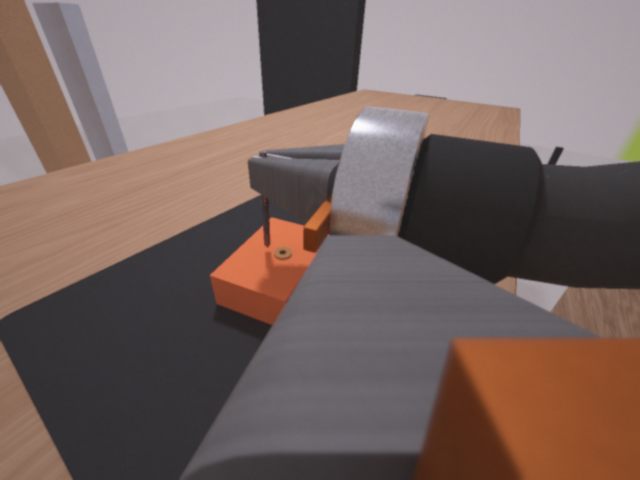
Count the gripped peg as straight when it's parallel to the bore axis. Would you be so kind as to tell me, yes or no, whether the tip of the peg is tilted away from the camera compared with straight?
No
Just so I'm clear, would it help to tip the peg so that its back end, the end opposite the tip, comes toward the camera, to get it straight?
Yes
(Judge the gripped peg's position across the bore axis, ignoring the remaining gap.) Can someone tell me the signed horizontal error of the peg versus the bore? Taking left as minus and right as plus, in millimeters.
-10 mm
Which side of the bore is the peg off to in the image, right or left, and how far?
Left, 10 mm
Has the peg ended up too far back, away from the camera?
Yes
